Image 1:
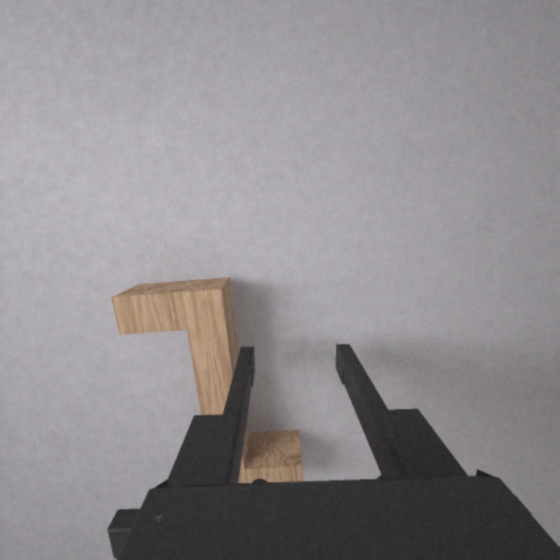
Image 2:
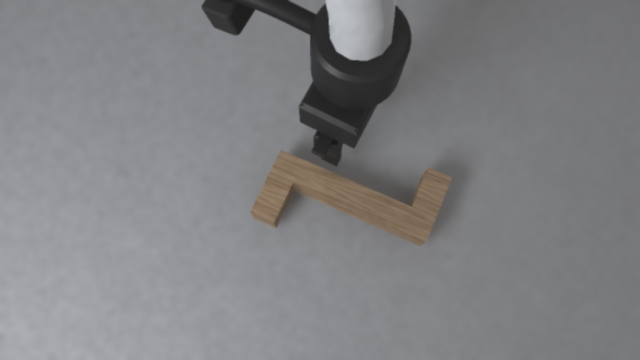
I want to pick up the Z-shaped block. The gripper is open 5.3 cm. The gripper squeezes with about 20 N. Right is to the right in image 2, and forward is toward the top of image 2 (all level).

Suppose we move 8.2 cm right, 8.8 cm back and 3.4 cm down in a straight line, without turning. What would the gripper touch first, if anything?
The Z-shaped block
